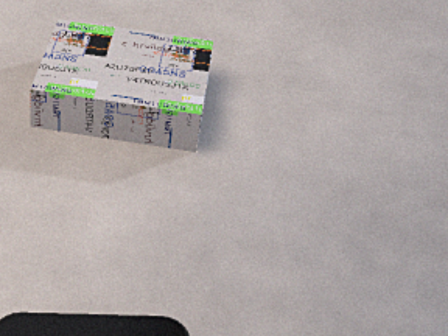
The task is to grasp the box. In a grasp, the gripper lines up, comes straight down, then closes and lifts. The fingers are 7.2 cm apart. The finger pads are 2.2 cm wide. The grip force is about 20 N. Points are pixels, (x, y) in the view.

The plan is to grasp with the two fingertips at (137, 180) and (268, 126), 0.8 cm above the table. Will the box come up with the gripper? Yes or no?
No
